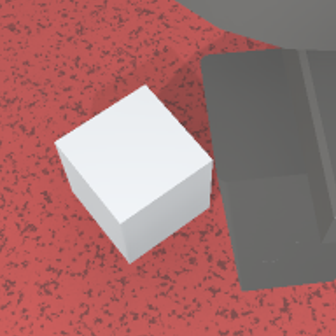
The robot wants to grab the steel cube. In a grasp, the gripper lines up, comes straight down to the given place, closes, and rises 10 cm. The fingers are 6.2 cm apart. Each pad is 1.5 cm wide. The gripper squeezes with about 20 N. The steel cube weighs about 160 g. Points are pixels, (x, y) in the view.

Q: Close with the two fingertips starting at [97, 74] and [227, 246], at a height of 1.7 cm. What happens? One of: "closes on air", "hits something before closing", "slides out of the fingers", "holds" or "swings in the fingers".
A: holds
